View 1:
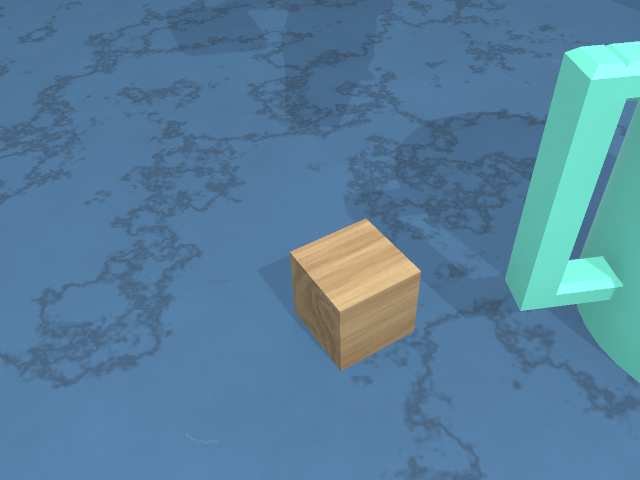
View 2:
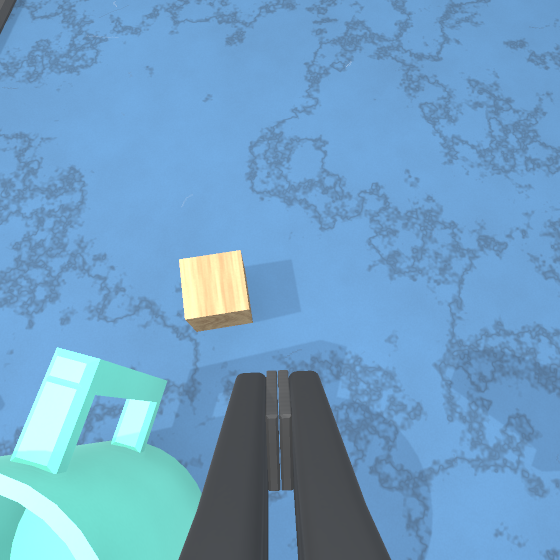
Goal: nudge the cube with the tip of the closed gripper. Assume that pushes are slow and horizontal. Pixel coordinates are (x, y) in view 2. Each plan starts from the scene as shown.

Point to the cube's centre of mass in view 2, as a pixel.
[217, 292]

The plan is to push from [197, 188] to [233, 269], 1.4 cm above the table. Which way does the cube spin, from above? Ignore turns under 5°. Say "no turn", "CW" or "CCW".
CW

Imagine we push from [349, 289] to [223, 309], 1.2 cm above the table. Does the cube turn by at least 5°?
Yes.
